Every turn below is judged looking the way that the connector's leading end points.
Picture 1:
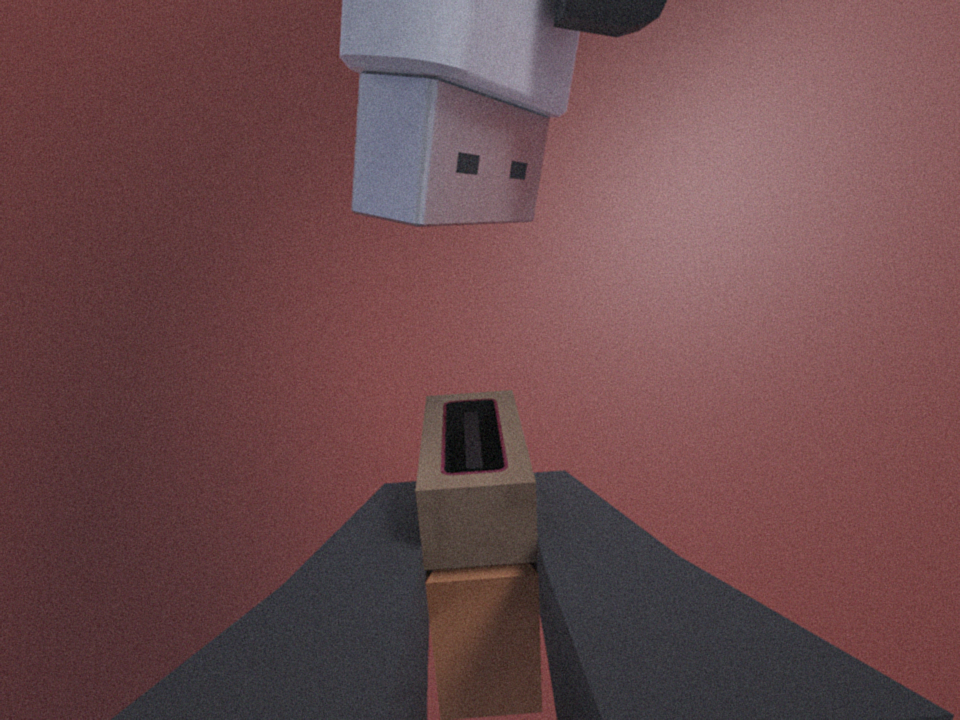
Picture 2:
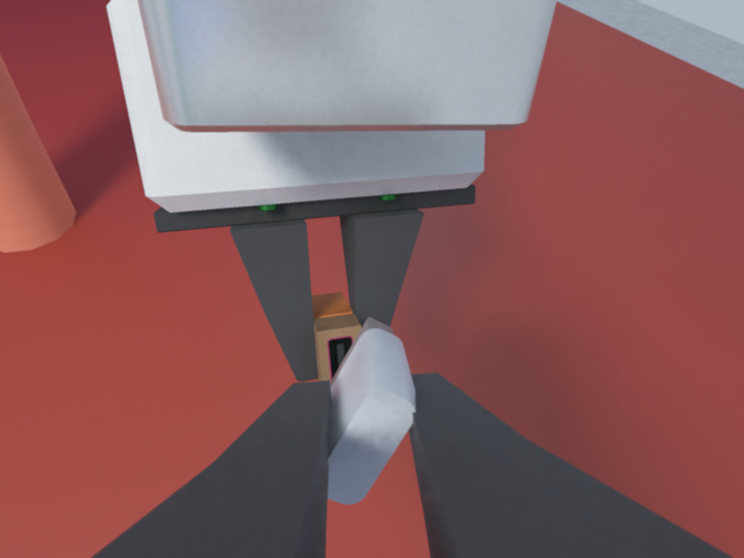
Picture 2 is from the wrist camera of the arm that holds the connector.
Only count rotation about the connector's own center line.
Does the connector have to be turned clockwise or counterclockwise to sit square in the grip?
counterclockwise
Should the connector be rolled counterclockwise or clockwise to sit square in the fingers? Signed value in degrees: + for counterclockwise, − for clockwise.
32
